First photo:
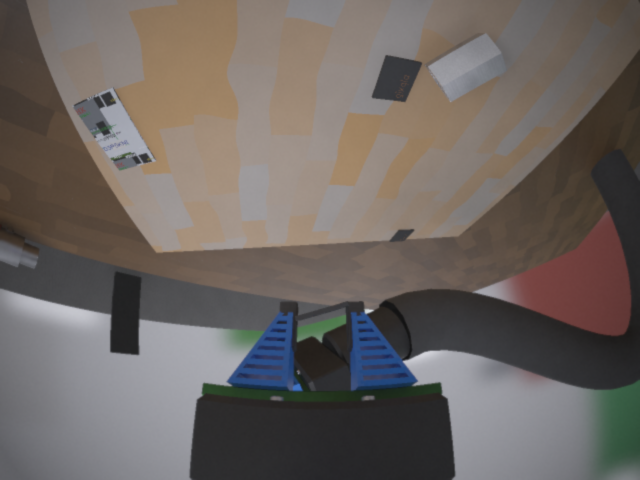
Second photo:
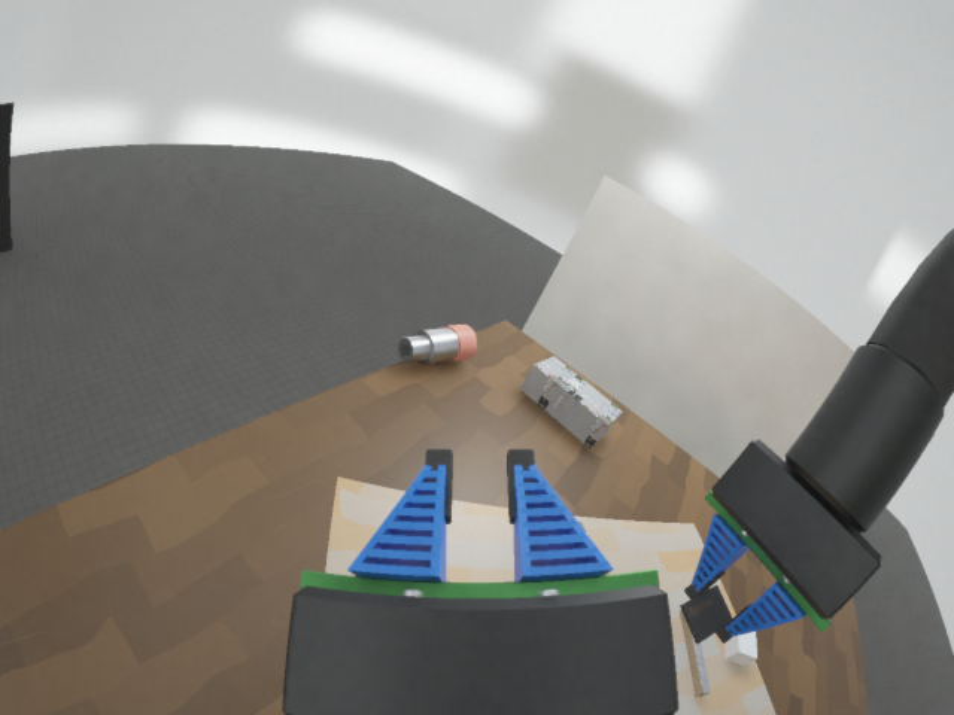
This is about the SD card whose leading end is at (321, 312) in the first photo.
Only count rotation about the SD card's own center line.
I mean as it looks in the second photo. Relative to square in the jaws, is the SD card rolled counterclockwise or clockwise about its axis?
clockwise
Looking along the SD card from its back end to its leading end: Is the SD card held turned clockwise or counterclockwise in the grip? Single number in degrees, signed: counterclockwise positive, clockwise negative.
16.4
